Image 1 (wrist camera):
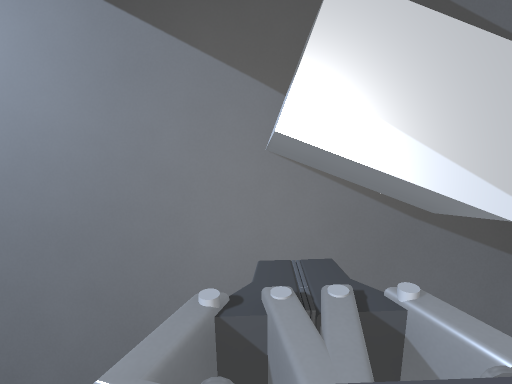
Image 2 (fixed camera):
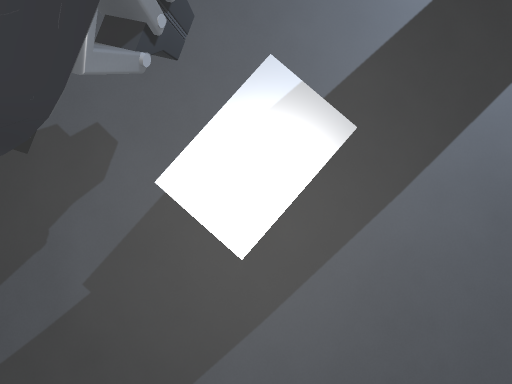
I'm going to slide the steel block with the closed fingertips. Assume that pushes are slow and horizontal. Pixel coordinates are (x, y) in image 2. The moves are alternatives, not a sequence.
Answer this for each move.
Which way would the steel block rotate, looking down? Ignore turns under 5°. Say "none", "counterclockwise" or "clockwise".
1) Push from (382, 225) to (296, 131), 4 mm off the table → counterclockwise
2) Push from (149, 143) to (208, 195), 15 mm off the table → counterclockwise
